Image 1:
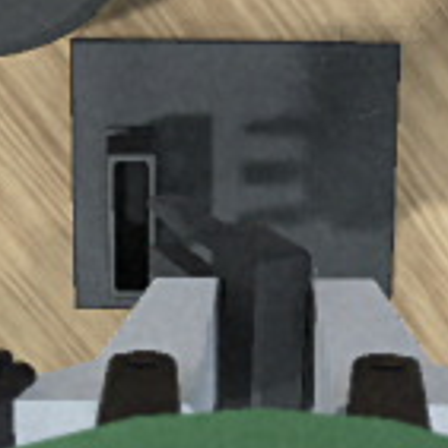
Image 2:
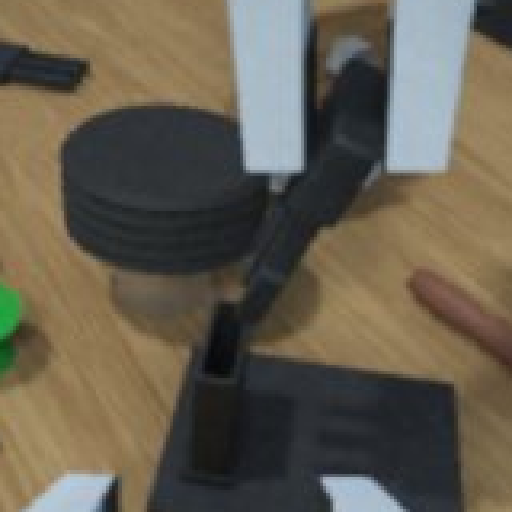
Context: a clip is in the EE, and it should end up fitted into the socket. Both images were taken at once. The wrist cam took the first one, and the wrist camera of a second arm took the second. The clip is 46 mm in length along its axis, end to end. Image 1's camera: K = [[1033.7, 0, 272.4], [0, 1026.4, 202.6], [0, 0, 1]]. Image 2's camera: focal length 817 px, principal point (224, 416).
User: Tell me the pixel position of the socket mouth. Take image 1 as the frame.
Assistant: (131, 227)

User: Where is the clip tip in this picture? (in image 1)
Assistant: (162, 255)

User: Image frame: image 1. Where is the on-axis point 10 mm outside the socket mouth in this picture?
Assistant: (132, 237)

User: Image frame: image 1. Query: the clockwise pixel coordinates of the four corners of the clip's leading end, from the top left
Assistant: (148, 196), (178, 193), (176, 312), (146, 316)

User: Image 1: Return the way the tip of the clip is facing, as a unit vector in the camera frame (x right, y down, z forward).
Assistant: [-0.47, -0.25, 0.85]

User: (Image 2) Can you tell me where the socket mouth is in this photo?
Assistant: (225, 338)

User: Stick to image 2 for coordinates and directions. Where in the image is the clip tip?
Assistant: (254, 285)

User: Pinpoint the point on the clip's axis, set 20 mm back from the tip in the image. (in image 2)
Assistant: (296, 214)

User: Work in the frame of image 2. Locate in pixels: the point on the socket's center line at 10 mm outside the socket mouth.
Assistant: (228, 302)

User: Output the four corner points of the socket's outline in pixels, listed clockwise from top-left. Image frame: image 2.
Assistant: (219, 301), (248, 306), (231, 379), (200, 374)

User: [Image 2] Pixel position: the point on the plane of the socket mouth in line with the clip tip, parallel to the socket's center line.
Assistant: (247, 347)

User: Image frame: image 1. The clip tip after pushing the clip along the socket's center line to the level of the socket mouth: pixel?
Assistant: (158, 236)

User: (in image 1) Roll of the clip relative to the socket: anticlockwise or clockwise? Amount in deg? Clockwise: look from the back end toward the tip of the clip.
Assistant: 0 degrees

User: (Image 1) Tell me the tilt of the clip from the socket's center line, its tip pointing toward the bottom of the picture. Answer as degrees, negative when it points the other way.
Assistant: -5

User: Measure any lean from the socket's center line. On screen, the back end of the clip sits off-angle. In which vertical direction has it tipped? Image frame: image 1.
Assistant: Down

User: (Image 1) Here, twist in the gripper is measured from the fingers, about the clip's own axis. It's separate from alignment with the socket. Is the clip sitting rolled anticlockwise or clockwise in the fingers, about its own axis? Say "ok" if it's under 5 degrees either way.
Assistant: ok

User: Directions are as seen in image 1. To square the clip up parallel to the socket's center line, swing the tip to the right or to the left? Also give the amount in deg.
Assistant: Right, 19 degrees

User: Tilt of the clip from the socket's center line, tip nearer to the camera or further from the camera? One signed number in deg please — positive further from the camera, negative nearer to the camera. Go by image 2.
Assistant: 7

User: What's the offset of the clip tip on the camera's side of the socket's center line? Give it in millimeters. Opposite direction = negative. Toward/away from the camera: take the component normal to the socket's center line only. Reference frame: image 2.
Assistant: 2.3

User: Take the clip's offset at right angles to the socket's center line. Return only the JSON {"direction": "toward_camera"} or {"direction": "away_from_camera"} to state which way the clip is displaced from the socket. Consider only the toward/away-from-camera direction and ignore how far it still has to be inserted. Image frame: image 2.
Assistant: {"direction": "toward_camera"}
